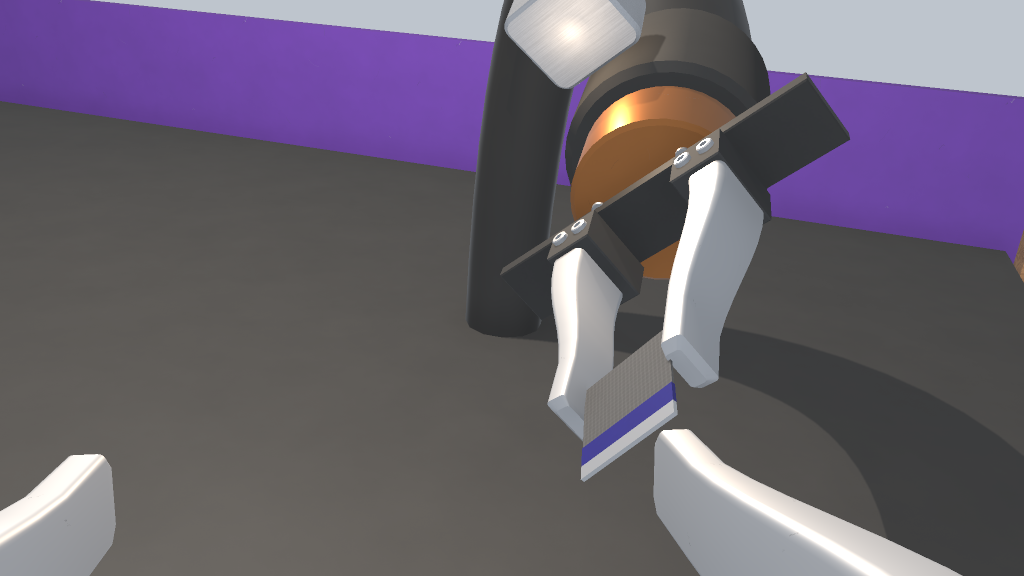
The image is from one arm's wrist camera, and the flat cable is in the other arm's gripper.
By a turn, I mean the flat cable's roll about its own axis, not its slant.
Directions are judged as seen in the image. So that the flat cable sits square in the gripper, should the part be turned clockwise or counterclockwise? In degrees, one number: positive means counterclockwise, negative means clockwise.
-8
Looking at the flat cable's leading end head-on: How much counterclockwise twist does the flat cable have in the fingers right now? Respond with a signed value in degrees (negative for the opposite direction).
8
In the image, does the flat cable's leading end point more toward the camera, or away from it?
toward
